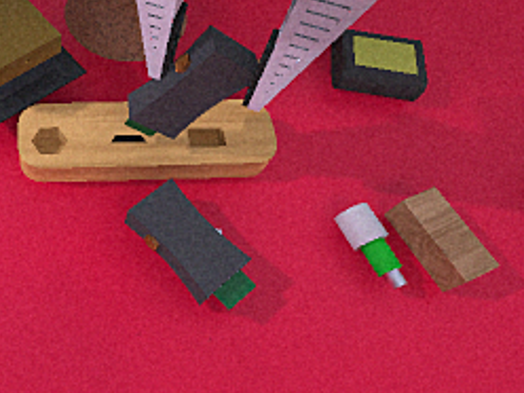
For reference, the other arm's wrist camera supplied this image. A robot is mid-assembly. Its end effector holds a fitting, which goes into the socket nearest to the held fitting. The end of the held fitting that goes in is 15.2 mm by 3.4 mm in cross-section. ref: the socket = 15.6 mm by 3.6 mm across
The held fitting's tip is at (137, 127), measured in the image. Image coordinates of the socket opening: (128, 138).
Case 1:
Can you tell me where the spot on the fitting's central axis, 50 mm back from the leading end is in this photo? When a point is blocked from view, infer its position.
(230, 56)
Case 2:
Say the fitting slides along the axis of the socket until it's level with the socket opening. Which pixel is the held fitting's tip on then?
(134, 136)
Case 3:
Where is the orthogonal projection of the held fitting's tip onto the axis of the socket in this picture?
(130, 129)
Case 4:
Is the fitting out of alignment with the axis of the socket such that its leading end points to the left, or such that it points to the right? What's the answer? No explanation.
left
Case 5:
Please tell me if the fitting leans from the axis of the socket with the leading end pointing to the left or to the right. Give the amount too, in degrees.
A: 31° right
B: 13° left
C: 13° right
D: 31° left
D
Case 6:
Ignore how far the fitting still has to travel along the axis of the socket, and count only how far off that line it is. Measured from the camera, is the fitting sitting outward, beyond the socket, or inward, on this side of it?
Outward
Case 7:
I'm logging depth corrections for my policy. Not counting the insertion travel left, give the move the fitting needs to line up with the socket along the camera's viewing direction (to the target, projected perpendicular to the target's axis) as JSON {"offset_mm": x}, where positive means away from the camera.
{"offset_mm": -1.8}
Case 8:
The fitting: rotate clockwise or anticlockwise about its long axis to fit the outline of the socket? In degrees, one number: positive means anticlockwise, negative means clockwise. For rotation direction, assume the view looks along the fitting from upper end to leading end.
4
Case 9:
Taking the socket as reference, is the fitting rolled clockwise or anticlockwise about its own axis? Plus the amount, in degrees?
clockwise, 4°
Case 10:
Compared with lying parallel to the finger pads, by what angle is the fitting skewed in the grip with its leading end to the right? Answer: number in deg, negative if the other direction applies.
-31
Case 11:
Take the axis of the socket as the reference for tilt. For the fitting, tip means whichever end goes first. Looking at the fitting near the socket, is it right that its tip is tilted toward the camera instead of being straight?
Yes
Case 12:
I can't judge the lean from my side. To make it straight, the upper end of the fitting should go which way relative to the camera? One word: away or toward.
toward
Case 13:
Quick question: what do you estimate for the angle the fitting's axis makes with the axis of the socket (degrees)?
33°
